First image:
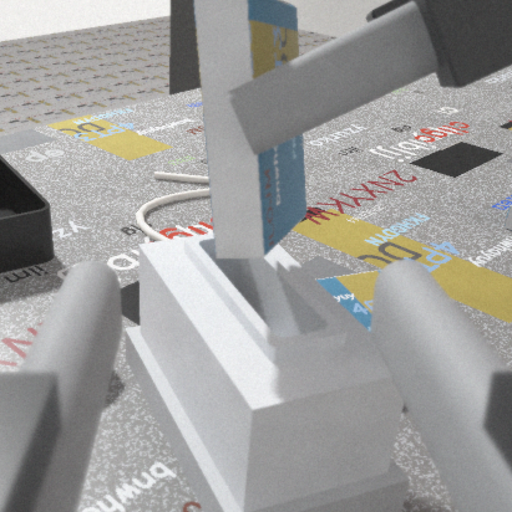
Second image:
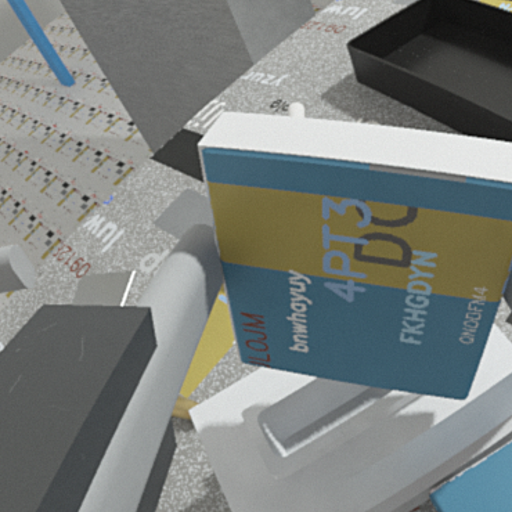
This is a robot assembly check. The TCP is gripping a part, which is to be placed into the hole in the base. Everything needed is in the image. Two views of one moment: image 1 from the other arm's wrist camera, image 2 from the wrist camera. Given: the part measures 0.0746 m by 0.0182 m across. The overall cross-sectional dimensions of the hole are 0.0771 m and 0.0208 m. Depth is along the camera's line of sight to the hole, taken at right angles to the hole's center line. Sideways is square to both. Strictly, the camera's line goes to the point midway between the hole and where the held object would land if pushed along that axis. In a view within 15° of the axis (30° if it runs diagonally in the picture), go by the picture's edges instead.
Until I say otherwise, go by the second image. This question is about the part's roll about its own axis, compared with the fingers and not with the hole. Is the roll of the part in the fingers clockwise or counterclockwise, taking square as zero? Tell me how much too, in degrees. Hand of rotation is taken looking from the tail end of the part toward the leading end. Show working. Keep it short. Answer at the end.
Across its leading end, its midline runs from [248, 343] to [467, 380]
Square in the fingers, that would run from [243, 362] to [466, 360]
So it's rolled about 12° clockwise
Final answer: Clockwise, 12°
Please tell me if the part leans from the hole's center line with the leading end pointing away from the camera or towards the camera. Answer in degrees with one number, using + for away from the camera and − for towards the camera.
-3
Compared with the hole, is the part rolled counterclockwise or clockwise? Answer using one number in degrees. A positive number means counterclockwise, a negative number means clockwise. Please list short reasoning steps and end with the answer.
Across its leading end, its midline runs from [248, 343] to [467, 380]
Matched to the hole, that would run from [251, 406] to [447, 322]
So it's rolled about 39° clockwise
Final answer: -39
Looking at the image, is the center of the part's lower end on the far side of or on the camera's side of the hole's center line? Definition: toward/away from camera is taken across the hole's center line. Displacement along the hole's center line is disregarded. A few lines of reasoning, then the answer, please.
The second image: leading end at [356, 362], hole at [357, 382]
The first image: leading end at [266, 234], hole at [257, 280]
Let g be the gap along the axis, d the offset away from the second image's camera, and s the offset to the right in the second image
s ≈ 2.4 mm
In the second image it looks 5.8 mm out along the axis: 0.46 g + 0.89 d - 0.01 s = 5.8
In the first image it looks 17.3 mm out along the axis: 0.87 g - 0.18 d + 0.46 s = 17.3
Solving: g = 18.0 mm, d = -2.8 mm
Final answer: Camera's side
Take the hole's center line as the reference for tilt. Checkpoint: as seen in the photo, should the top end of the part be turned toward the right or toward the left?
left
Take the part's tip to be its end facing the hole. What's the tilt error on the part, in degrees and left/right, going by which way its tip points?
17° left
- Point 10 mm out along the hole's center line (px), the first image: [259, 257]
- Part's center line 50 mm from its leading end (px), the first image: [257, 96]
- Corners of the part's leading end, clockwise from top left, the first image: [216, 258], [267, 217], [305, 216], [264, 257]
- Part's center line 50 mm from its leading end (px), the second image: [362, 248]
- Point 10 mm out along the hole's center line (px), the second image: [351, 369]
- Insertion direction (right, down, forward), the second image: [0.27, 0.59, 0.76]
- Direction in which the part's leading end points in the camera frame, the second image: [0.02, 0.73, 0.69]
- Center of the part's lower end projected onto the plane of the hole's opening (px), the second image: [367, 385]
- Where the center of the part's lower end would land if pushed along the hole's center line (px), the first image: [262, 276]
